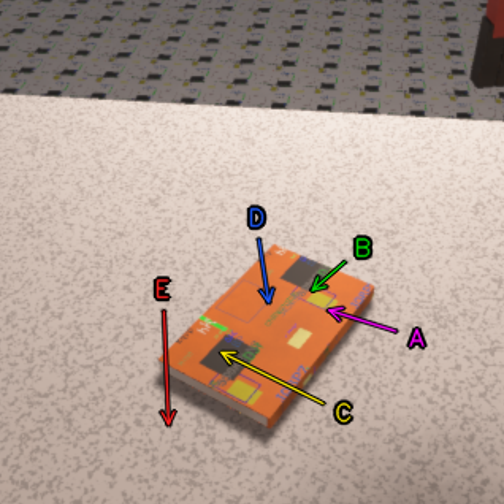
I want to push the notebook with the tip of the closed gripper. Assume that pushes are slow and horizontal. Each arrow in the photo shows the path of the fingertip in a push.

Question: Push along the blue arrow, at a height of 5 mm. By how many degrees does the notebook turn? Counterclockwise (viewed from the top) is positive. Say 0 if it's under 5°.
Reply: -20
